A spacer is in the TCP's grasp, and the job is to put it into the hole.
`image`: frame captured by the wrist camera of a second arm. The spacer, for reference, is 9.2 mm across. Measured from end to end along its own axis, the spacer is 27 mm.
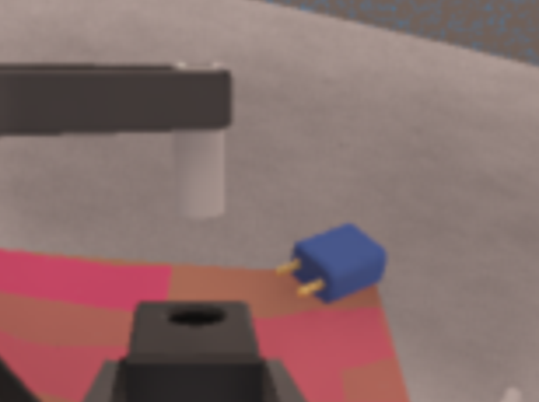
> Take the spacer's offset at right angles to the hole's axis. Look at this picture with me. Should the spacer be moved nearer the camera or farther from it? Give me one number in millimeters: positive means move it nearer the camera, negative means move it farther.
+5 mm
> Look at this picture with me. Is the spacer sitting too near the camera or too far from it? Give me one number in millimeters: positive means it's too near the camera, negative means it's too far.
-5 mm
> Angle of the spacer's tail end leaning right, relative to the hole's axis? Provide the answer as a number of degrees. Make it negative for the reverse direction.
0
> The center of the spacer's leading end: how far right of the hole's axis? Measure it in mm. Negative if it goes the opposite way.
1
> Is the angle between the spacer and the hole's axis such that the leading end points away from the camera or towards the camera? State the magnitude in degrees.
0°
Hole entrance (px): (195,315)
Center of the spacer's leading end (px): (198,212)
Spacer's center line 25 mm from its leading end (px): (198,77)
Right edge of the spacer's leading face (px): (223,212)
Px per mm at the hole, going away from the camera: 1.8
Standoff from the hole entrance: 18 mm
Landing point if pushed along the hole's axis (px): (198,306)
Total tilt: 1°
